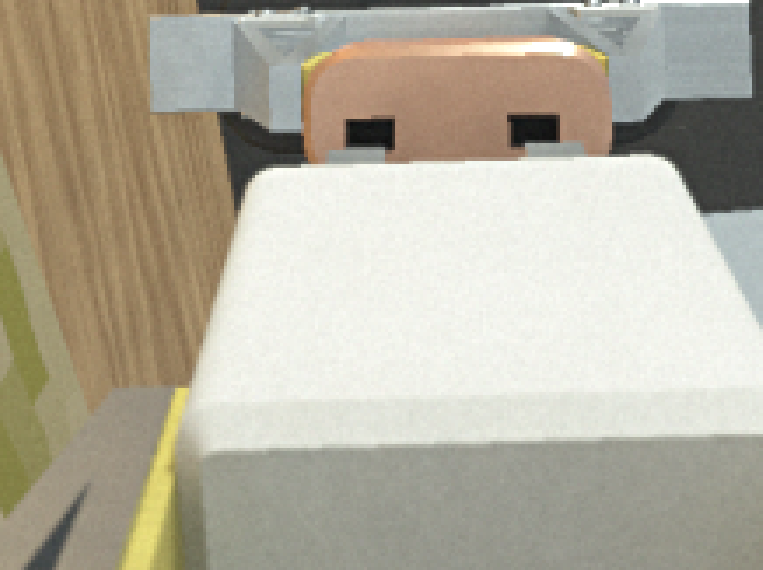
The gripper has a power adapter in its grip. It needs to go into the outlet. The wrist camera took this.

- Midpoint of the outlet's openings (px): [451, 132]
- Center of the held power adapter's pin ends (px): [455, 160]
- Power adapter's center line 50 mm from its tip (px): [488, 460]
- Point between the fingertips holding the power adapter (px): [483, 432]
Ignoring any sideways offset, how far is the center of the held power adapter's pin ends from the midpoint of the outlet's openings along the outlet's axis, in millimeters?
Hard to tell when looking along the axis: about 19 to 36 mm. A side view would help.
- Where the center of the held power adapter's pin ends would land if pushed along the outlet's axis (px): [451, 132]
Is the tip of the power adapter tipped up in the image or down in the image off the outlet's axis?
Up
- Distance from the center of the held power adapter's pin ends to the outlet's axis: 0.0 mm
